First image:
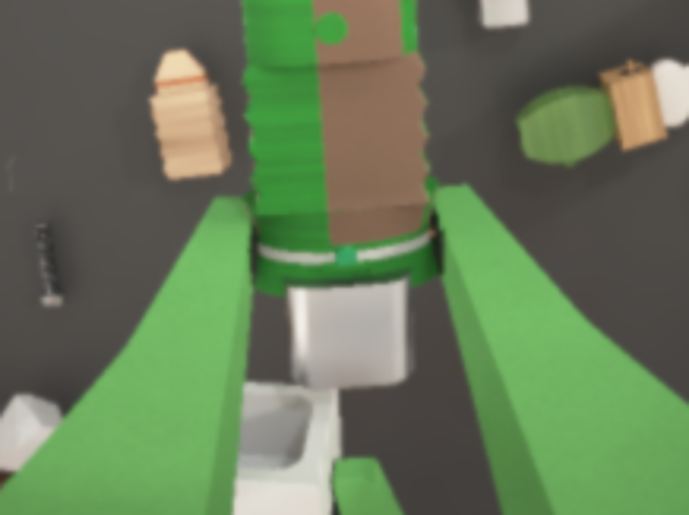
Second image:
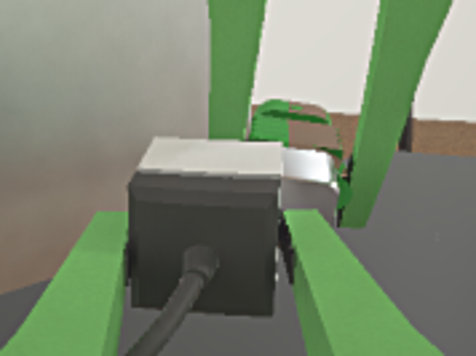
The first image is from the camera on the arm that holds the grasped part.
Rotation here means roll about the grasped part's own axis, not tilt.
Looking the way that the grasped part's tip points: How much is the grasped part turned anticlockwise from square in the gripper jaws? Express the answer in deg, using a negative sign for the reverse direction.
0

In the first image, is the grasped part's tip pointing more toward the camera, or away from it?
Away

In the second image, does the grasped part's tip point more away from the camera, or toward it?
Toward
